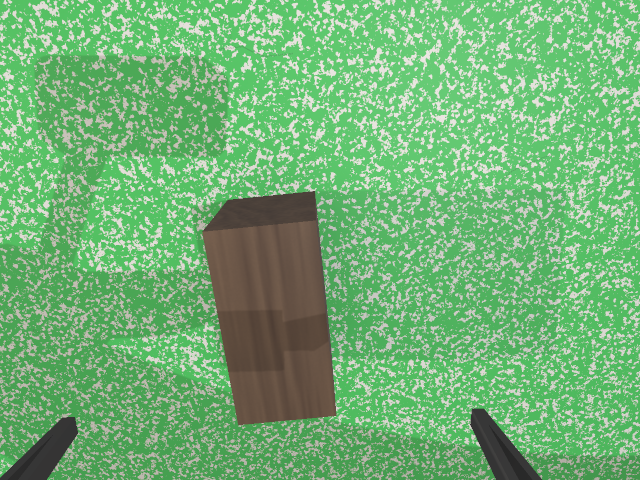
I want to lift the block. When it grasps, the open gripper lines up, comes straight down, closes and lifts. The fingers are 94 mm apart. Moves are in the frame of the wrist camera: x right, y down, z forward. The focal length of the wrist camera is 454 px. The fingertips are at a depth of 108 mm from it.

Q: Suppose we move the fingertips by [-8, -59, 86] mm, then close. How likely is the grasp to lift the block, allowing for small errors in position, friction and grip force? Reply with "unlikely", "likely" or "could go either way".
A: could go either way

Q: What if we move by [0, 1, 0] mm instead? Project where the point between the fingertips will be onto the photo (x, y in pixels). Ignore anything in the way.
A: [274, 426]

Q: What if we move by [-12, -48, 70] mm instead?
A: [262, 227]
